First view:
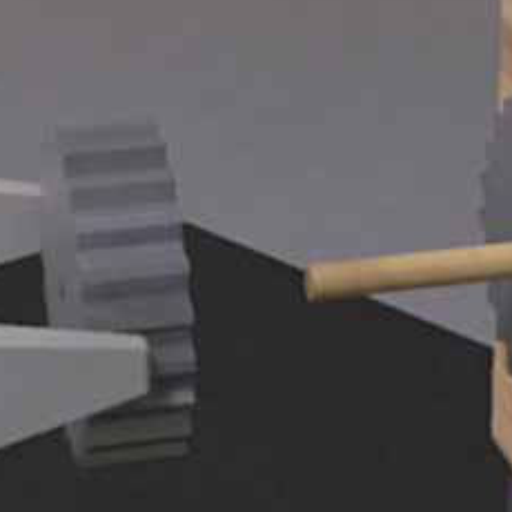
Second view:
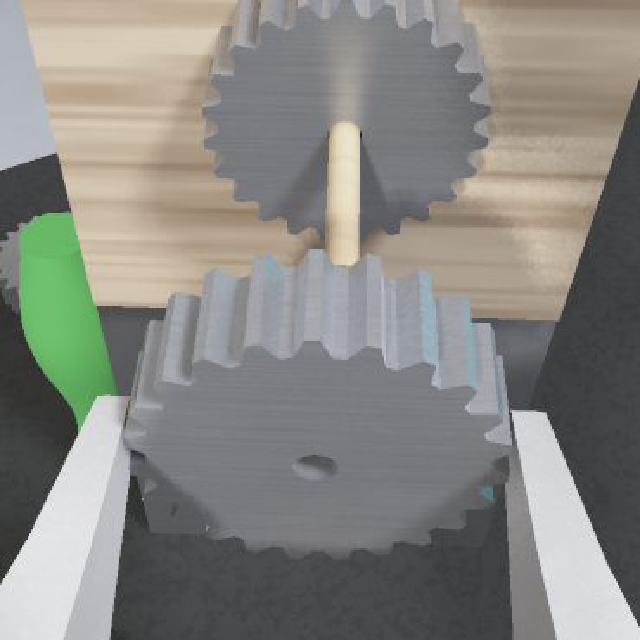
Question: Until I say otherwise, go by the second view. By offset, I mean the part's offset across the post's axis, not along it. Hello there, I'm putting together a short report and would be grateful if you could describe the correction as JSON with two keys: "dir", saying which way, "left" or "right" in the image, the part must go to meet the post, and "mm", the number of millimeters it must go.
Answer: {"dir": "right", "mm": 2.9}

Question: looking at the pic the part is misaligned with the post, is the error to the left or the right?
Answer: to the left

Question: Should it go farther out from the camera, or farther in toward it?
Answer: Farther out from the camera, 1.0 mm.

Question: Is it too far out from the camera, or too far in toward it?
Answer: Too far in toward the camera, 1.0 mm.

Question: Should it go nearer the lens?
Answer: No
